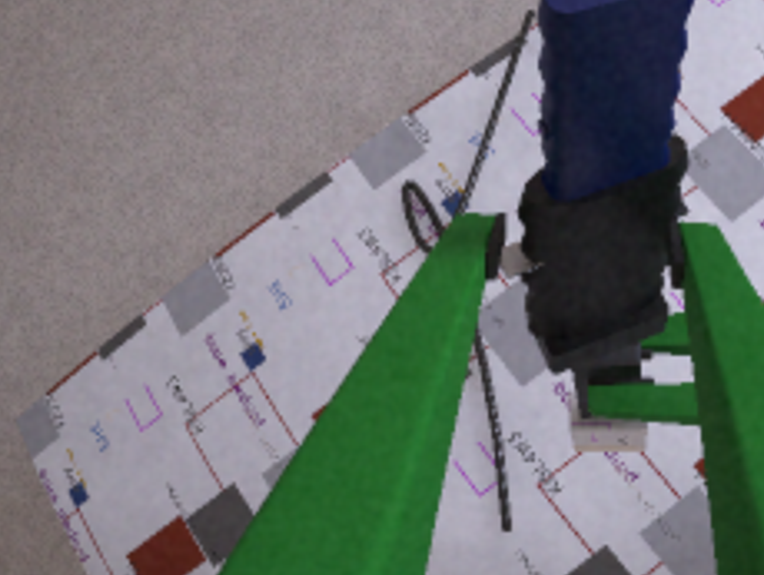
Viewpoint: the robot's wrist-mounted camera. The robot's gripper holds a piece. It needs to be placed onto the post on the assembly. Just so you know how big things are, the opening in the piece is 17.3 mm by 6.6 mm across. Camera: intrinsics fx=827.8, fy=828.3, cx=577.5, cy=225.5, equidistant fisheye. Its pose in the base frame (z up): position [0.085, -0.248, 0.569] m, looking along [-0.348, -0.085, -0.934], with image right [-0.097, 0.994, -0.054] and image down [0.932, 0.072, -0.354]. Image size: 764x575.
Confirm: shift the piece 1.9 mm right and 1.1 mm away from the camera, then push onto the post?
Not yet. Tilt the piece's back end 4° left and 7° toward the camera, pivoting on its leading end. Twist it 24° clockwise, as seen from its back end. Then make that move, and slide it straight on.
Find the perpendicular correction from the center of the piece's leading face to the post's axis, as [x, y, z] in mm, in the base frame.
[-1.3, 1.8, -0.1]
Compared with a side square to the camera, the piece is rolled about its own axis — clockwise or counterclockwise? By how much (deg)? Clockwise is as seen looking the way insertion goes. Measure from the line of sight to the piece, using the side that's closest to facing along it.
Counterclockwise, 28°
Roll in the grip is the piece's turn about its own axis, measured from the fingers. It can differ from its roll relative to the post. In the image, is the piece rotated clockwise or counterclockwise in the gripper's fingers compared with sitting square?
counterclockwise
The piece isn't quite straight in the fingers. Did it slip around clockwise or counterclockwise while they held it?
It slipped around counterclockwise, 26 degrees.
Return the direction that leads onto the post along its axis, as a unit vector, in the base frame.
[0.10, 0.00, -1.00]
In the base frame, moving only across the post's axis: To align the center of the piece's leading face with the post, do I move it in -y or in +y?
+y
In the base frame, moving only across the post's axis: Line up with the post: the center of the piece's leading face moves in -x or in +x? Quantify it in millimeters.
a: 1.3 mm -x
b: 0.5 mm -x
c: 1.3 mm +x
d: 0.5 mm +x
a
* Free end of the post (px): [606, 353]
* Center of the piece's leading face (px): [595, 323]
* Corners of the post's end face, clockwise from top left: [575, 346], [636, 345], [636, 359], [575, 360]
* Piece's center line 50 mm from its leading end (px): [605, 178]
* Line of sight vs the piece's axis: 27°
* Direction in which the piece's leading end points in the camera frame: [-0.01, 0.55, 0.84]
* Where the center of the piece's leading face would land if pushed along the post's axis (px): [598, 357]
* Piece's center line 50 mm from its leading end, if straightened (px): [587, 213]
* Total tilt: 8°
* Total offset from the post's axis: 2.2 mm
